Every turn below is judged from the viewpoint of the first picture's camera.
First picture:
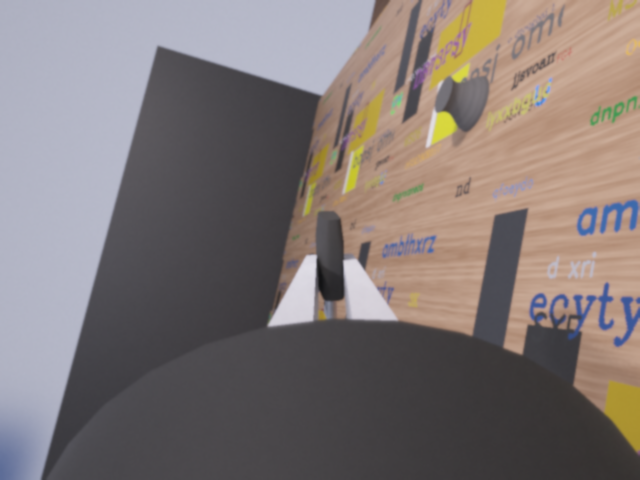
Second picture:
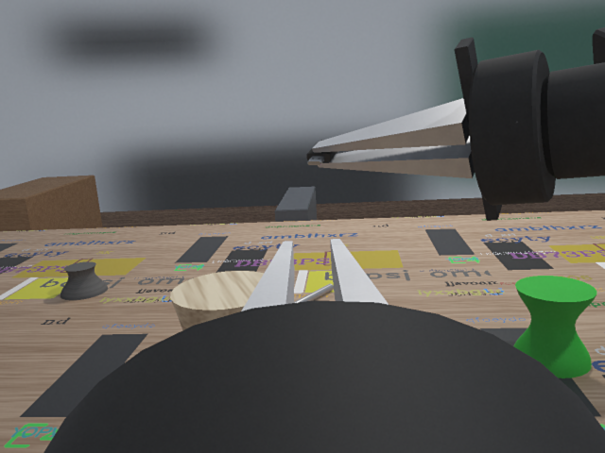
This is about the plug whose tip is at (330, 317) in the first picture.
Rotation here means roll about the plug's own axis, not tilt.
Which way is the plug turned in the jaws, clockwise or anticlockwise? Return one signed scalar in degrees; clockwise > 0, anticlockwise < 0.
-8.6
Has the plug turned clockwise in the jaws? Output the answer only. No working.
No
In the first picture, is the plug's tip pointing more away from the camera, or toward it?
Away
